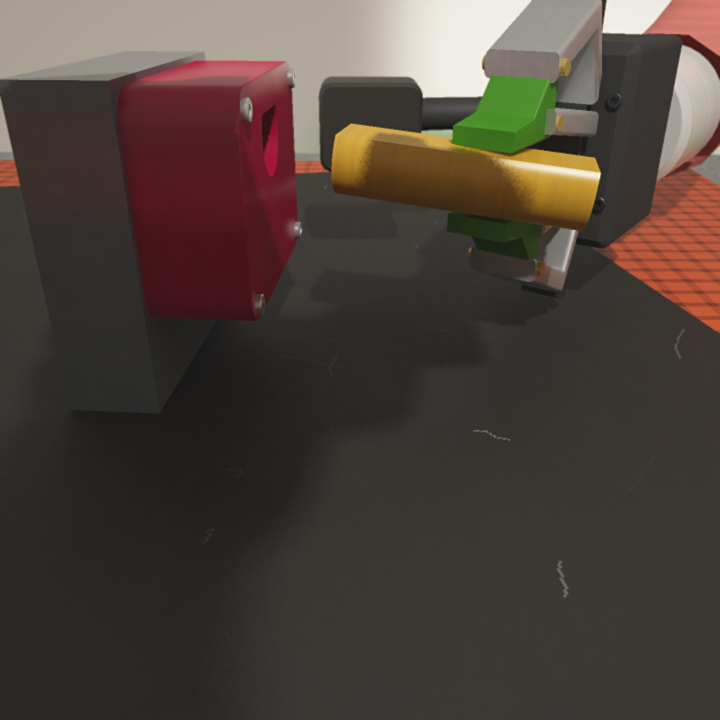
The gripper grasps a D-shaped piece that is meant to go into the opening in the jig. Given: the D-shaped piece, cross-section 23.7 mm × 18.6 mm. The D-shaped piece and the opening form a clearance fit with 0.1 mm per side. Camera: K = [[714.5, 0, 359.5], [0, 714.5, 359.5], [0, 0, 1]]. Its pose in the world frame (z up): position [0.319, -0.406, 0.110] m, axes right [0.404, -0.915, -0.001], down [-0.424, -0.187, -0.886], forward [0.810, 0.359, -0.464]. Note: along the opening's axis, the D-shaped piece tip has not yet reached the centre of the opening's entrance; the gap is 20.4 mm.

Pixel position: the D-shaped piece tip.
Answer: (341, 152)
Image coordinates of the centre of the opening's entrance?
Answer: (270, 133)
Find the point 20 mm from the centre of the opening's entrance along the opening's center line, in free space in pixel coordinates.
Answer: (339, 134)
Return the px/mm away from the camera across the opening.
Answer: 0.7
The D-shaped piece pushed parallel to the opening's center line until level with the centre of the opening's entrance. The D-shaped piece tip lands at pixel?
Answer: (273, 151)
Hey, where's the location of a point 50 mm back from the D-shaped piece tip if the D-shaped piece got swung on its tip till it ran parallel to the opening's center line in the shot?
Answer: (513, 155)
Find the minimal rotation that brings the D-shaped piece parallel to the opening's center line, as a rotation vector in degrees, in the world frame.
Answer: [-5, -2, 8]
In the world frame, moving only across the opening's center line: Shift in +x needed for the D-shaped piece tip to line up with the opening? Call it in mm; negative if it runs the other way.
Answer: -2.4
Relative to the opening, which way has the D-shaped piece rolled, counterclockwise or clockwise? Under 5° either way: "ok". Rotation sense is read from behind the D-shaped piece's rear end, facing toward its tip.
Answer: ok
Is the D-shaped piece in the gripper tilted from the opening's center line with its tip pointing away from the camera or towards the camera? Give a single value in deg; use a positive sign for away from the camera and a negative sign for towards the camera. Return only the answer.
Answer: 7
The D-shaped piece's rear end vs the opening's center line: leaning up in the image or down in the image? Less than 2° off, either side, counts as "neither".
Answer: Down
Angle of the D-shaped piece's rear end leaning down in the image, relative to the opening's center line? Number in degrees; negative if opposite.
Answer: 7
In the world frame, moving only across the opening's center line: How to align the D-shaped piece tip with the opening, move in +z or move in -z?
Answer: +z
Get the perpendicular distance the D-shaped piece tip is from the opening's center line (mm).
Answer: 6.1 mm
